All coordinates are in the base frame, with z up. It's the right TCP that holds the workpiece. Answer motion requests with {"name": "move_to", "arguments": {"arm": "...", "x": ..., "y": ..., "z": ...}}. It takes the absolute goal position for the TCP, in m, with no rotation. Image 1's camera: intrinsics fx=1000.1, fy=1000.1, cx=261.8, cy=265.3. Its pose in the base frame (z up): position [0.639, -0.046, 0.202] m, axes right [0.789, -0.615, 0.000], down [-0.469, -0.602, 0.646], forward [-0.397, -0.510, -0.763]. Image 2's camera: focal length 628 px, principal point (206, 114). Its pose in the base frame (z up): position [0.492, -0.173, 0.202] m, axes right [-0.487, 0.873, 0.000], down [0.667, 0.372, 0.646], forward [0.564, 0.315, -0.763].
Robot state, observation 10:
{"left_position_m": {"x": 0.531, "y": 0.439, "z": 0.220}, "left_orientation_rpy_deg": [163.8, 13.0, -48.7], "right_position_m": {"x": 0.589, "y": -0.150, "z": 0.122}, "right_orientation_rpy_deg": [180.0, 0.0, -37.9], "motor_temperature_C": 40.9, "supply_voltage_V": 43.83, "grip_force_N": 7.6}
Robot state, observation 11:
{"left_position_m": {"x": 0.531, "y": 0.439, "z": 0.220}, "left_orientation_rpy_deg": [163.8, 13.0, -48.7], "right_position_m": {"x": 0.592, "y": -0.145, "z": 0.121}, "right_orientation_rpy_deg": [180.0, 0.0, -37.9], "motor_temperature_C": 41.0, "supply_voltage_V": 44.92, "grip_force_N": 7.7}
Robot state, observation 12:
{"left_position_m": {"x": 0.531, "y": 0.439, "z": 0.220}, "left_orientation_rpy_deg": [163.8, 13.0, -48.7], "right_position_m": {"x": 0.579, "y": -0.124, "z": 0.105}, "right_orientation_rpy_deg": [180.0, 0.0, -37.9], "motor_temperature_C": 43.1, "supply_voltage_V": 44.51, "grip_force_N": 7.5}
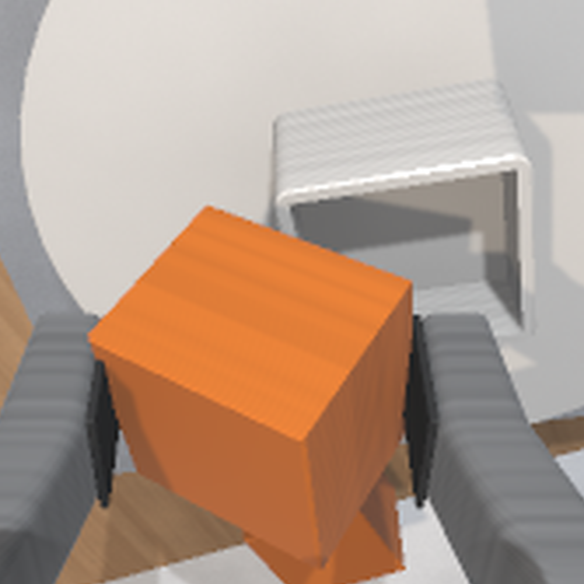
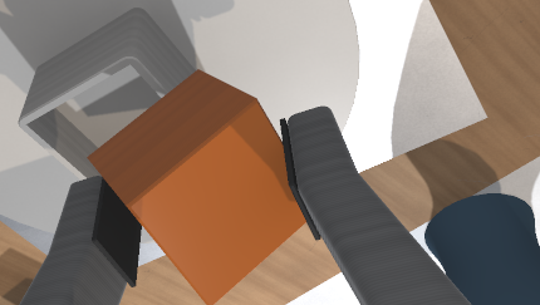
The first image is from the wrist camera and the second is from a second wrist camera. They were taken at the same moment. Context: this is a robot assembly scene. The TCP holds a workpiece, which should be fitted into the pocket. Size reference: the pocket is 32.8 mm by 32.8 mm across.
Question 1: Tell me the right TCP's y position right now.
-0.124 m
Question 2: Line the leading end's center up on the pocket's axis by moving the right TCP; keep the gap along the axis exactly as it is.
{"name": "move_to", "arguments": {"arm": "right", "x": 0.590, "y": -0.136, "z": 0.105}}
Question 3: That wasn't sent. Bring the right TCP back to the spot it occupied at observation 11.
{"name": "move_to", "arguments": {"arm": "right", "x": 0.592, "y": -0.145, "z": 0.121}}
